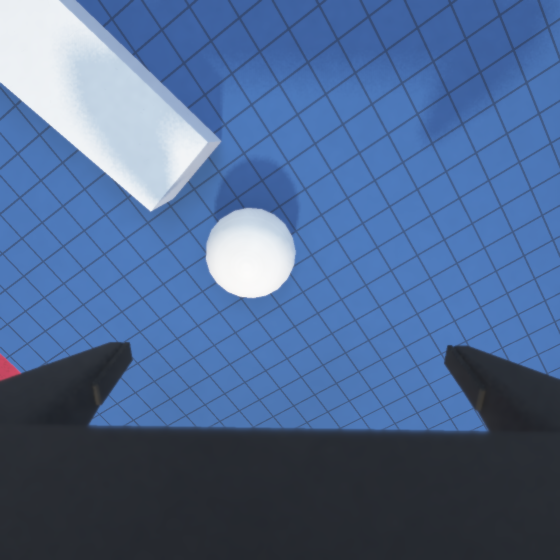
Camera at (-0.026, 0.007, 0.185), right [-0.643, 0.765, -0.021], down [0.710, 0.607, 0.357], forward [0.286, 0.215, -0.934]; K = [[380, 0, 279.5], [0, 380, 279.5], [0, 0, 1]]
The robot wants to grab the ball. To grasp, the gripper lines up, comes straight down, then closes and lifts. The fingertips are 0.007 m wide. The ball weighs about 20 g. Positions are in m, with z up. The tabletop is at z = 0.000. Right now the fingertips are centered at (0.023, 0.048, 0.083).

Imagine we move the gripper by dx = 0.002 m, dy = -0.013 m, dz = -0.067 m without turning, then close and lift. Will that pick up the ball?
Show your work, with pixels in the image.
Open fingertips: (159, 262) and (366, 263)
Their height above the table: 0.016 m
Way in: clear.
The fingers overlap it by 0.024 m from their tips.
Width at the pads: 0.039 m
Once gripped, the pads press on it about 10° from head-on.
Weight: about 20 g
Center of mass: (250, 253), 0.006 m horizontally from the middle of where it's gripped
The pads can hold that.
Answer: Yes.
